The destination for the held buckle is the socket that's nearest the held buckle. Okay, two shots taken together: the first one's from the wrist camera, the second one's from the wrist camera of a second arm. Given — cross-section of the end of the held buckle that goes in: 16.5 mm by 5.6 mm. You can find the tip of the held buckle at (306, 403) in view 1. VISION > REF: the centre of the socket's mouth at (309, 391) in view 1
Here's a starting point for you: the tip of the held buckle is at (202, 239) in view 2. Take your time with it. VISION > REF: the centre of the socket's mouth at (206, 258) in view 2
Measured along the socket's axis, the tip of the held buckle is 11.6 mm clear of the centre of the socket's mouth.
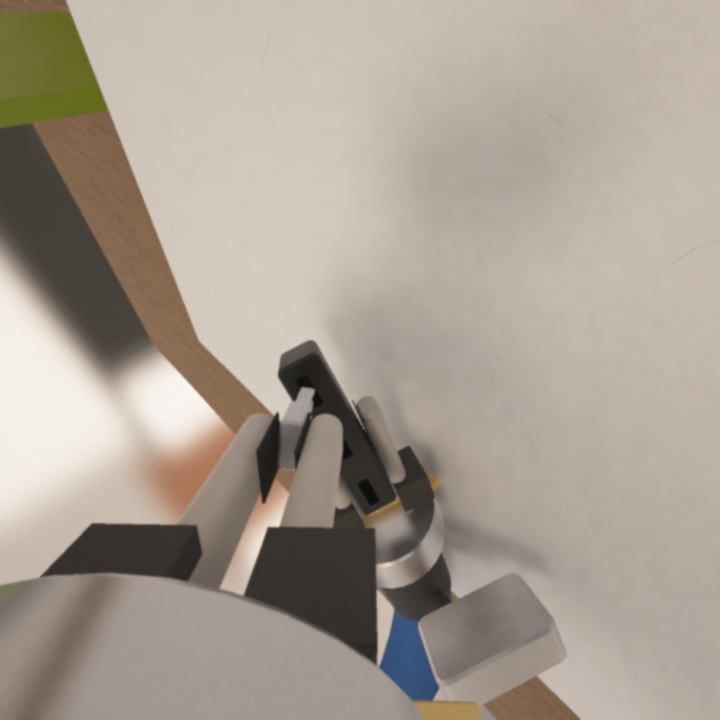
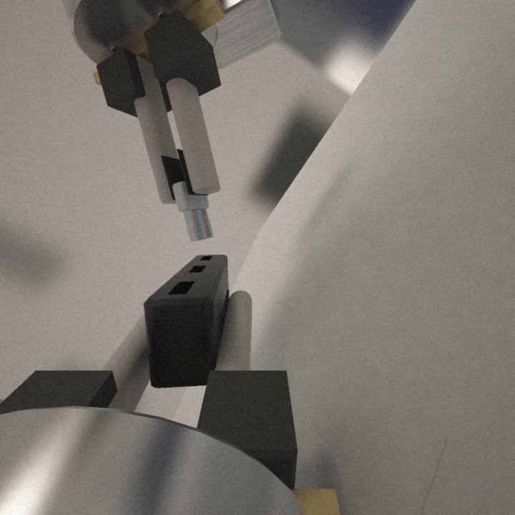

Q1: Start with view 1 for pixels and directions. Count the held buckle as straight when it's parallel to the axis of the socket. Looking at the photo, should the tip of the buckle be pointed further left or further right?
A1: It should be pointed further left.

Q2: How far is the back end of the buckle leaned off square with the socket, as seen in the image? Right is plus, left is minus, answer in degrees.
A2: -12°

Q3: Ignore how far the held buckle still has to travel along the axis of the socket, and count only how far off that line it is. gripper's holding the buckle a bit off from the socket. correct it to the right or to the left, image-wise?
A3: to the right

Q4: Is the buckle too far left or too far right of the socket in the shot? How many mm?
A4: Left, 1.9 mm

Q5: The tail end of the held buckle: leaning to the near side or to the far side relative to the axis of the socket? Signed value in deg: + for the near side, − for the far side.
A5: -3

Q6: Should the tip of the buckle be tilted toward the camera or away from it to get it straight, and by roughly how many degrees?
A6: Away from the camera, 3°

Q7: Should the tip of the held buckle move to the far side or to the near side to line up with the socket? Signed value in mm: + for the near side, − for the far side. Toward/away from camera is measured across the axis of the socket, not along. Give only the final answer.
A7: 0.8

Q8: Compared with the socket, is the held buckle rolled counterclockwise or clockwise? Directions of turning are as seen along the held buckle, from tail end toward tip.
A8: Clockwise

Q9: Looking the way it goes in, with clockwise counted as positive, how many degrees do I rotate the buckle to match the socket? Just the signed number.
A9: -34

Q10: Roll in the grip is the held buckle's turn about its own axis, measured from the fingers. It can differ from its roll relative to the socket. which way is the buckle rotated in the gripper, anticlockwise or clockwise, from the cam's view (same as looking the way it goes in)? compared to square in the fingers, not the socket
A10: clockwise

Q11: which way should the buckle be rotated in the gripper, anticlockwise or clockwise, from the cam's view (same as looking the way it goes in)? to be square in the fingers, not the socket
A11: anticlockwise
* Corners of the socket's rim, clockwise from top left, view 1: (295, 380), (306, 373), (323, 403), (312, 409)
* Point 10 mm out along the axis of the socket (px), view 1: (310, 399)
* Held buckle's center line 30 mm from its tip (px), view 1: (292, 440)
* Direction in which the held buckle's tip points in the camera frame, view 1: [0.03, -0.33, 0.94]
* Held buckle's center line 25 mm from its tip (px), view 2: (192, 199)
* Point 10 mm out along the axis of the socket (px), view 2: (205, 242)
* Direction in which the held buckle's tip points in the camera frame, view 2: [0.22, 0.97, 0.13]
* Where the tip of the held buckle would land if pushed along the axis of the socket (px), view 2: (203, 258)
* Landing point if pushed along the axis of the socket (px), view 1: (305, 393)
